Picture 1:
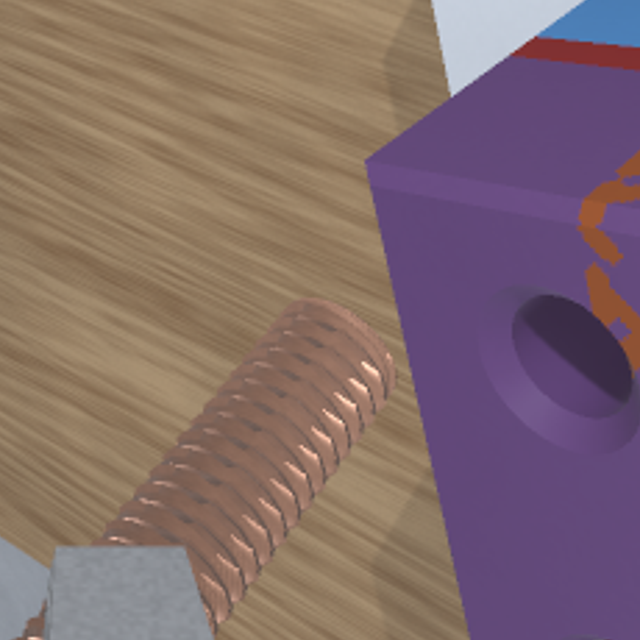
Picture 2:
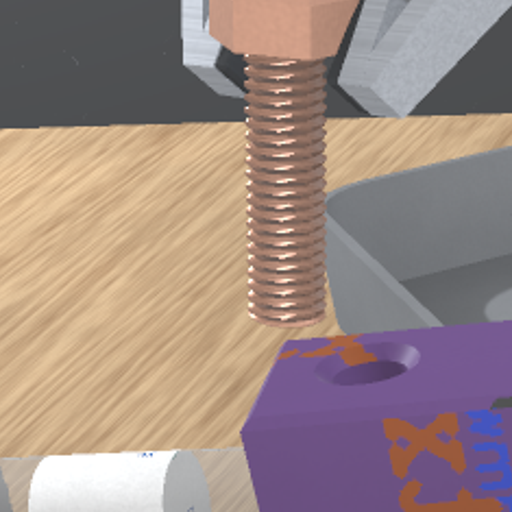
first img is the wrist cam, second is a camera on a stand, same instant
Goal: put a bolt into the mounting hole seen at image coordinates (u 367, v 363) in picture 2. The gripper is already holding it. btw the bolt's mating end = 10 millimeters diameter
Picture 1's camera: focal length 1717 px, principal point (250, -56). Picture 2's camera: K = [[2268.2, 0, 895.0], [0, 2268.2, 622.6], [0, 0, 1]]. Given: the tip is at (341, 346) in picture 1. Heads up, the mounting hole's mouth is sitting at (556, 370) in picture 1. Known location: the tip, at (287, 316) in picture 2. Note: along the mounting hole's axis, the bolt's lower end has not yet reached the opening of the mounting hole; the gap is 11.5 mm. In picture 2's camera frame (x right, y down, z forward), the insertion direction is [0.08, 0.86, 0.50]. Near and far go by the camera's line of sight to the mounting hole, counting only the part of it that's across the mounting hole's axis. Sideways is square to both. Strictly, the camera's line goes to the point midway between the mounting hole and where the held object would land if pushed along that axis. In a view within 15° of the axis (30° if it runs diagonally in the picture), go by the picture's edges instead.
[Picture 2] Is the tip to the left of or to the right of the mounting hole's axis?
Left

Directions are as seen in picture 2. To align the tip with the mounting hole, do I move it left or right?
Right

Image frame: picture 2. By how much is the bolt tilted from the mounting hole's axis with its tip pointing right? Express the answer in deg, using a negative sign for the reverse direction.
-11

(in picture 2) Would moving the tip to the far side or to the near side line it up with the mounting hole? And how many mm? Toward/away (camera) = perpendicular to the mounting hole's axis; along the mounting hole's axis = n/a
Far side, 7.9 mm
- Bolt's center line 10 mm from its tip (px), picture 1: (264, 445)
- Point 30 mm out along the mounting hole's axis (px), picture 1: (298, 623)
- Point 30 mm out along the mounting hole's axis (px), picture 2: (321, 148)
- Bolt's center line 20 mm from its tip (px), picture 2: (286, 163)
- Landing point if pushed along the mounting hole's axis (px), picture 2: (305, 397)
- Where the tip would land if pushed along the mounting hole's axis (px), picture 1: (434, 268)
